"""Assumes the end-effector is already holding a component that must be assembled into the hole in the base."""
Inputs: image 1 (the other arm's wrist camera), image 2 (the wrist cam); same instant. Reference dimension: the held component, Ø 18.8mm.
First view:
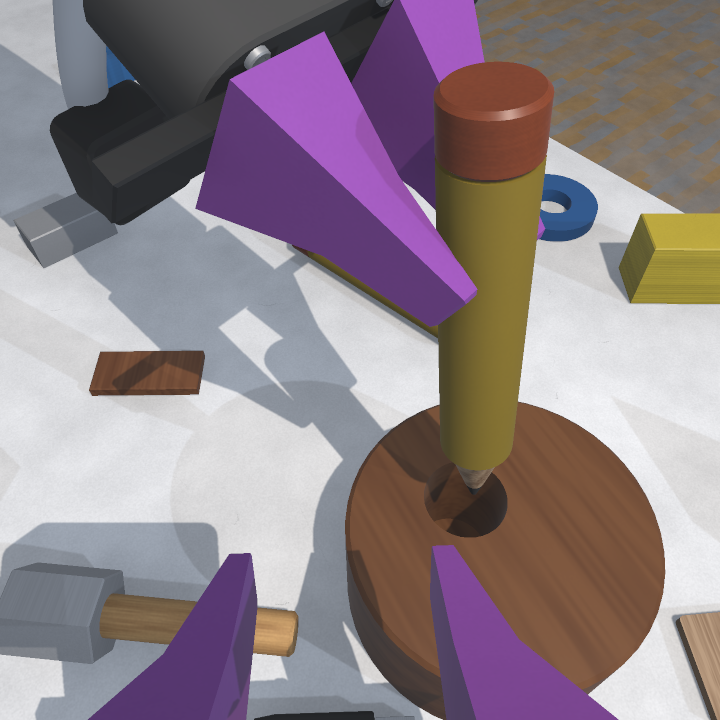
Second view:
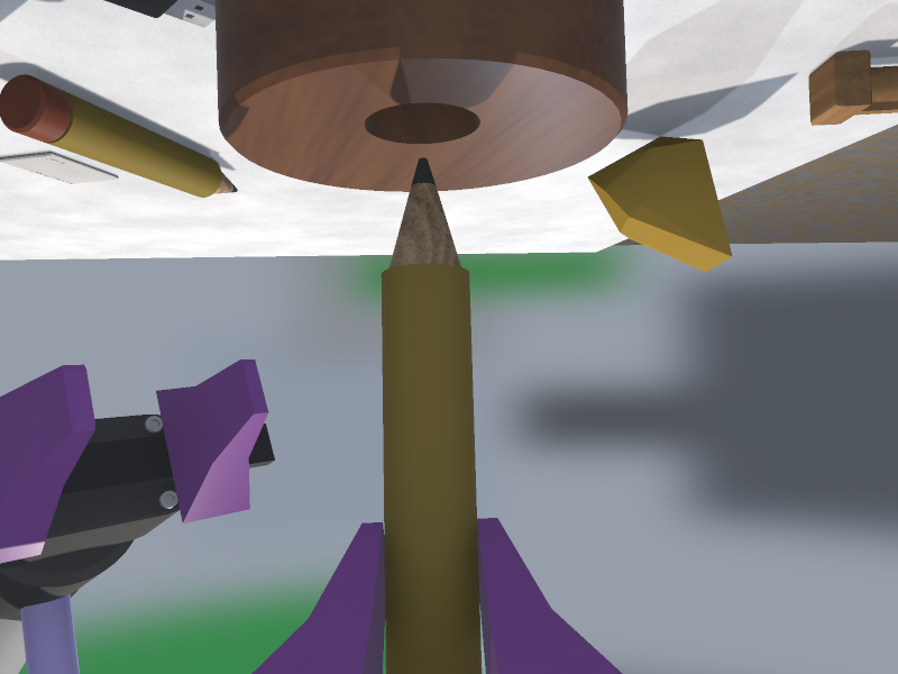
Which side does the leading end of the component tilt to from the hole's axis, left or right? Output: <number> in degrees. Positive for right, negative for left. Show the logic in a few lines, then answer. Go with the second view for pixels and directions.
Leading end at (423,159)
50 mm back along its center line: (427,388)
If it were straight, that would be at (430,388)
The difference has a component of 2.8 px left
At about 4.71 px/mm, that's 2.8 / 4.71 = 0.6 mm
Its back end leans asin(0.6 / 50) = 1° that way, so its leading end points right
Answer: 1
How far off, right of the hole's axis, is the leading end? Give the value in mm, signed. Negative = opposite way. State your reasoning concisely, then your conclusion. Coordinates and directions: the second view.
Leading end at (423,159), hole at (422,125)
Gap along the axis ≈ 6.8 mm
Pushed straight in, it lands at (421,128)
Its miss has a component of 0.6 px left
Scale that way ≈ 4.61 px/mm
Offset = 0.6 / 4.61 = 0.1 mm
Answer: -0.1
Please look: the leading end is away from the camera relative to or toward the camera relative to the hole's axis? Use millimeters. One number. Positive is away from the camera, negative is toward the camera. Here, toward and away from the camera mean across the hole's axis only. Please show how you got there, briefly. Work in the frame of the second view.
The second view: leading end at (423,159), hole at (422,125)
The first view: leading end at (473,491), hole at (465,498)
Let g be the gap along the axis, d the offset away from the second view's camera, and s the offset to the right in the second view
s ≈ -0.1 mm
In the second view it looks 7.1 mm out along the axis: 0.94 g + 0.33 d = 7.1
In the first view it looks 1.8 mm across the axis (right is positive): 0.91 d + 0.41 s = 1.8
Solving: g = 6.8 mm, d = 2.0 mm
Answer: 2.0
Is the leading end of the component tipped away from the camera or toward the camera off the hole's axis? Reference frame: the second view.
Away
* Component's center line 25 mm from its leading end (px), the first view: (476,441)
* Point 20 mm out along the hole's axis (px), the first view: (474,464)
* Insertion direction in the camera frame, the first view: [0.00, 0.62, 0.79]
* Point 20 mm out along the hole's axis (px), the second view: (425,217)
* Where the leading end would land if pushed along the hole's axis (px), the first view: (470,502)
